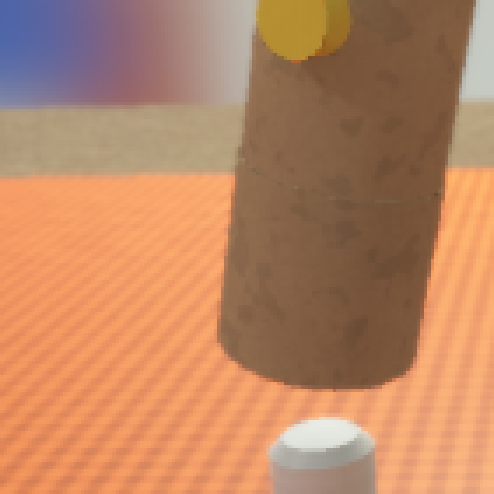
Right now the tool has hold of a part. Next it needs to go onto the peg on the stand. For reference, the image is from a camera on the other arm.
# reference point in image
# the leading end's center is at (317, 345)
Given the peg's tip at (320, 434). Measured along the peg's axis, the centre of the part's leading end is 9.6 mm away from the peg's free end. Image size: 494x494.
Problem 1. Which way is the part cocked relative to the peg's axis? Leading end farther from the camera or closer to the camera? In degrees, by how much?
7° farther

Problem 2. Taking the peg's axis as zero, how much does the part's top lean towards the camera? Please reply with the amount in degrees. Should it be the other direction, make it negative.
7

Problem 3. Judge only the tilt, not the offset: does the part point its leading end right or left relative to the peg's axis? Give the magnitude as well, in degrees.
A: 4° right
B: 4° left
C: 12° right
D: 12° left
D

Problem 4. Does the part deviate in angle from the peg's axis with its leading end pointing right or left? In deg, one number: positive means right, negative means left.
-12

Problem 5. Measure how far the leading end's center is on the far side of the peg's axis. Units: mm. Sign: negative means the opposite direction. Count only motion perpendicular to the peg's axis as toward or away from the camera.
0.7

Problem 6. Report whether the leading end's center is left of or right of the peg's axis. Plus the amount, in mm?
0.4 mm right
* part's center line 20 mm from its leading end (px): (344, 162)
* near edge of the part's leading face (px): (318, 392)
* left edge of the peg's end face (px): (281, 438)
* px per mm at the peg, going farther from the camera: 3.8
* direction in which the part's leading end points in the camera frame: [-0.20, 0.91, 0.36]
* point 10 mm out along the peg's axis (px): (313, 344)
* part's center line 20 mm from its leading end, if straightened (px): (301, 155)
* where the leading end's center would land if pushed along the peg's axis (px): (324, 431)
